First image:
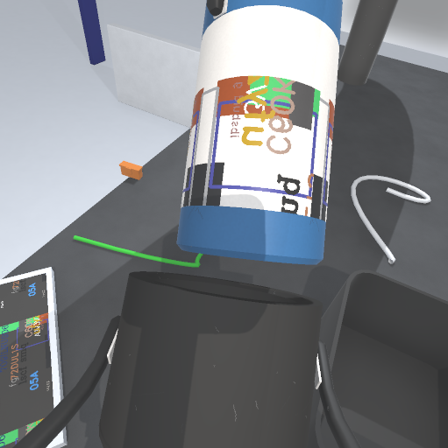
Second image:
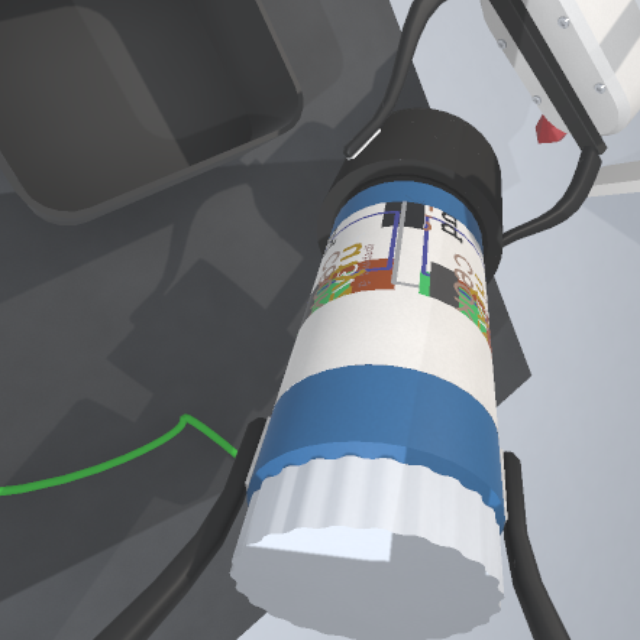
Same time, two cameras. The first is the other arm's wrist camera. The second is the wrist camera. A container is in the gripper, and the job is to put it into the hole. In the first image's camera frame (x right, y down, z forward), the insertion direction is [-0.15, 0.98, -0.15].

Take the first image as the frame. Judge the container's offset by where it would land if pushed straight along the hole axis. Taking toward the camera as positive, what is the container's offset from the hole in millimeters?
6 mm
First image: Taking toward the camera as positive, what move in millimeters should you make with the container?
-6 mm
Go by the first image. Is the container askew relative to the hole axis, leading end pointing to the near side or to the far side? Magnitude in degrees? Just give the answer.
far side, 2.8°
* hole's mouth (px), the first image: [226, 286]
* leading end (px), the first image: [248, 256]
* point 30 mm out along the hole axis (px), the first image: [237, 209]
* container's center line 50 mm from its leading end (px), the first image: [261, 126]
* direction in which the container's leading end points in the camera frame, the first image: [-0.10, 0.99, -0.10]
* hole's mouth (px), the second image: [408, 244]
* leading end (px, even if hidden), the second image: [406, 244]
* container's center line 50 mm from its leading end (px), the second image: [394, 349]
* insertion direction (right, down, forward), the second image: [0.14, -0.58, 0.80]
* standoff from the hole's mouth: 12 mm
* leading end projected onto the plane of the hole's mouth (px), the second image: [411, 225]
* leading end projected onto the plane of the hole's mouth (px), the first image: [243, 290]
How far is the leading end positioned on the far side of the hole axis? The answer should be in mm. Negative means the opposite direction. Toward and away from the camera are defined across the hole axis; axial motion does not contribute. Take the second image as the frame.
-9
